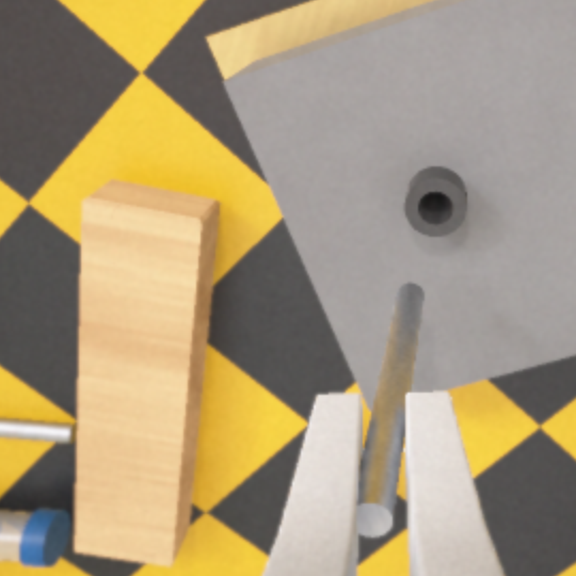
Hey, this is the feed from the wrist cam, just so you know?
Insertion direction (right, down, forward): [0.00, -0.38, 0.92]
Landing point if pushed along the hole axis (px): (413, 274)
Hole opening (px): (435, 208)
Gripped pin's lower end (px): (410, 295)
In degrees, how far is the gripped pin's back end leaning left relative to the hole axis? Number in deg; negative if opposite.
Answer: +1
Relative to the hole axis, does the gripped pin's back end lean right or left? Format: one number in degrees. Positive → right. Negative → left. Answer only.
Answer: -1
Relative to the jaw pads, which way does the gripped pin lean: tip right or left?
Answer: Right
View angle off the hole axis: 21°
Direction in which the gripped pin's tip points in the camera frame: [0.02, -0.39, 0.92]
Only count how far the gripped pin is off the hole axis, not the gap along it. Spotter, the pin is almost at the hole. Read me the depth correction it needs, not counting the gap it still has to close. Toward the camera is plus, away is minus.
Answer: +16.5 mm
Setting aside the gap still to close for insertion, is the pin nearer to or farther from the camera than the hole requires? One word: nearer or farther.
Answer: farther
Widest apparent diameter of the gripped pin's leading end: 28 px
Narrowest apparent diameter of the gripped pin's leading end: 24 px
